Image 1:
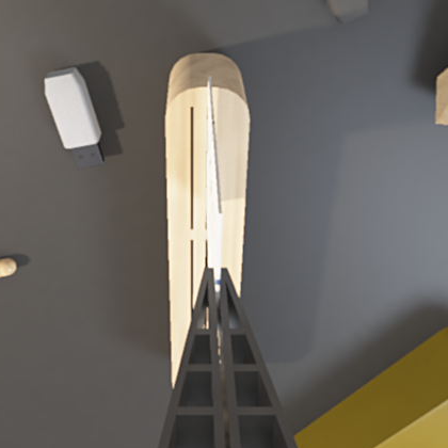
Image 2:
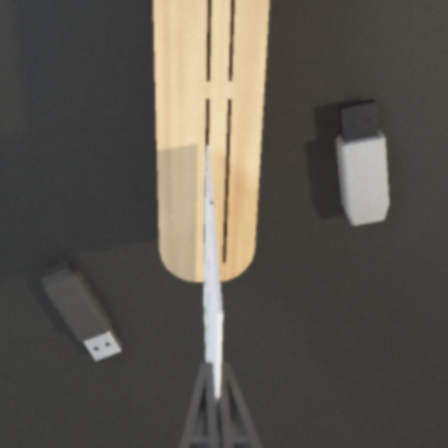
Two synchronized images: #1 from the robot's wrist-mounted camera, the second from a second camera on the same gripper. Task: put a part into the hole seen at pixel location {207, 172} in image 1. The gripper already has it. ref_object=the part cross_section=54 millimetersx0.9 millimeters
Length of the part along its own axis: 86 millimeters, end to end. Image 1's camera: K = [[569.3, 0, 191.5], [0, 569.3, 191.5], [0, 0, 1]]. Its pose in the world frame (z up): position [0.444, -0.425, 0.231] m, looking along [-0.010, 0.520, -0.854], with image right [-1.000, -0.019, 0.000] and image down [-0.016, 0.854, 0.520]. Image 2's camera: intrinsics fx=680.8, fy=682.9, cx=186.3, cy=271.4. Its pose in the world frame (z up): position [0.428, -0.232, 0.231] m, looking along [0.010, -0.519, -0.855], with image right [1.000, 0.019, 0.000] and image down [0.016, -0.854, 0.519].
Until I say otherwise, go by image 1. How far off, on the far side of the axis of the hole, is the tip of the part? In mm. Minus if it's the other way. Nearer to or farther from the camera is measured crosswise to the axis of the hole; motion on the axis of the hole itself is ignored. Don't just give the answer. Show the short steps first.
Image 1: leading end at [208, 146], hole at [207, 172]
Image 2: leading end at [206, 227], hole at [206, 186]
Let g be the gap along the axis, d the offset away from image 1's camera, and s the offset to the right in image 1
s ≈ 0.7 mm
In image 1 it looks -9.6 mm out along the axis: 0.49 g + 0.87 d = -9.6
In image 2 it looks 12.6 mm out along the axis: 0.41 g - 0.91 d - 0.01 s = 12.6
Solving: g = 2.8 mm, d = -12.6 mm
=> -12.6
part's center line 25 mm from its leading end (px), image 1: [210, 180]
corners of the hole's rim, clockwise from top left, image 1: [207, 109], [210, 109], [208, 227], [205, 227]
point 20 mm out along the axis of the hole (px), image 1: [209, 199]
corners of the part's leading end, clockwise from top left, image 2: [206, 149], [209, 149], [206, 296], [203, 296]
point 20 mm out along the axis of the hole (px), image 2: [208, 216]
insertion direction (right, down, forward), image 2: [0.00, -0.52, 0.85]
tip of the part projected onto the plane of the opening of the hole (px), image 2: [206, 223]
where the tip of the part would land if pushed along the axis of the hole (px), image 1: [208, 142]
